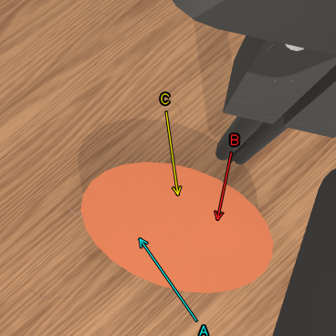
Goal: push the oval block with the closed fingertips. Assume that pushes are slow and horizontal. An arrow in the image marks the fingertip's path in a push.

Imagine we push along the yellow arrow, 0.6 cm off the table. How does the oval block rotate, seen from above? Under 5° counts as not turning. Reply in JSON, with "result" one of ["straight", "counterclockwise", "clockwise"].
{"result": "straight"}
